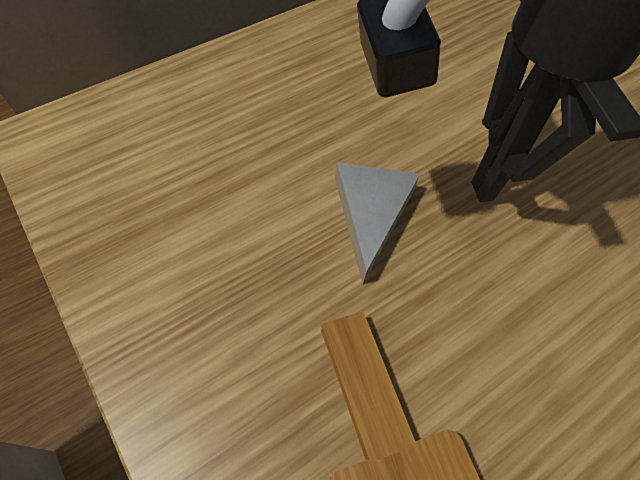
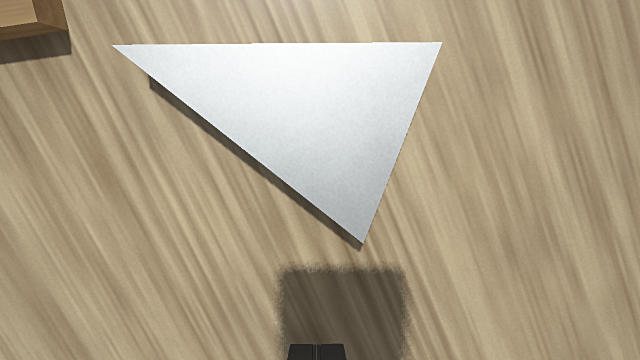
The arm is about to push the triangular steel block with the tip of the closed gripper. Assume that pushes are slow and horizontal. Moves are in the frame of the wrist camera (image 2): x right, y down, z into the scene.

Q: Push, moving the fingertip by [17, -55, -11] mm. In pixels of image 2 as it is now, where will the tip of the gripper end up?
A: [371, 197]

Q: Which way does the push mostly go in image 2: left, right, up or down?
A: up

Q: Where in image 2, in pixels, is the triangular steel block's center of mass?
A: [308, 113]

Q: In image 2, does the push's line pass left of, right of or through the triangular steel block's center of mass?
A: Right of it

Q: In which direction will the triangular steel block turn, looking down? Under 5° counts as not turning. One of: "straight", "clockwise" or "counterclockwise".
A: counterclockwise

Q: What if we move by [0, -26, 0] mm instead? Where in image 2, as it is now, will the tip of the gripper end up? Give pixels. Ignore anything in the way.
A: [316, 281]
